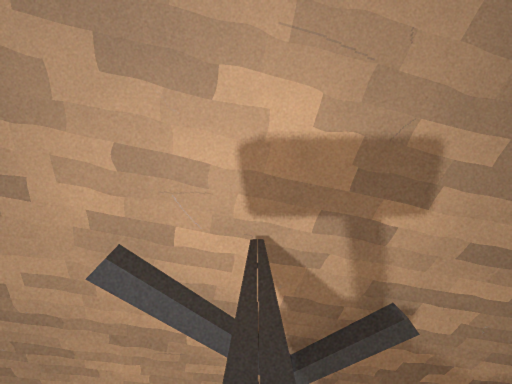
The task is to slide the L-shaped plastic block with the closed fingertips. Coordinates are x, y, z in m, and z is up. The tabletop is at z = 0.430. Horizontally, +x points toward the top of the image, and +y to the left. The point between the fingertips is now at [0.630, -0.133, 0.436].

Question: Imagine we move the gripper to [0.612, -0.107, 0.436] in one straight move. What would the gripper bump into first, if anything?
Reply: Nothing

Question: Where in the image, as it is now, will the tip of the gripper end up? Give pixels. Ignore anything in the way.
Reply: [209, 271]

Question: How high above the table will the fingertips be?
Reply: 0.006 m
